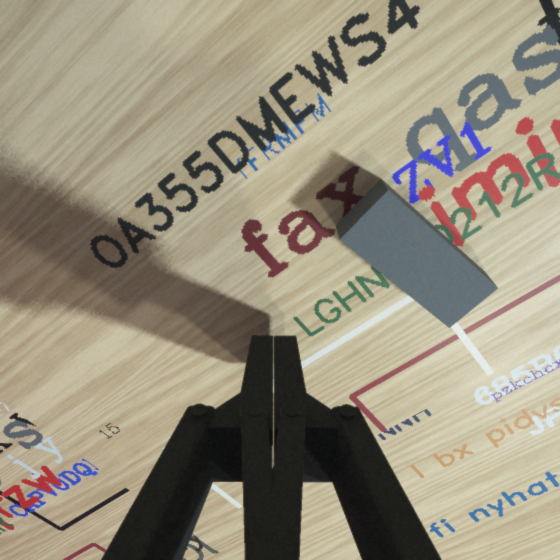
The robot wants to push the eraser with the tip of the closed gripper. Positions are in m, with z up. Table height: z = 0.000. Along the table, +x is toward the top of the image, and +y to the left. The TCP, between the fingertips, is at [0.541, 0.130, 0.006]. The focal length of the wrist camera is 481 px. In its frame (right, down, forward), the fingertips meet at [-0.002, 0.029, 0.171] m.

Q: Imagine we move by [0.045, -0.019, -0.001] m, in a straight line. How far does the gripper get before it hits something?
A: About 0.039 m

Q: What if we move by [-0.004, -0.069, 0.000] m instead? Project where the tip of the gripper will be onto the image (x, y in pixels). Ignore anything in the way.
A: [466, 368]

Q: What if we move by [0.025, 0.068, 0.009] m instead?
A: [54, 316]

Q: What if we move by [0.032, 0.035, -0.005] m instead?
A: [168, 273]

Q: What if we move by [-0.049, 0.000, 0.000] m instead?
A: [274, 455]
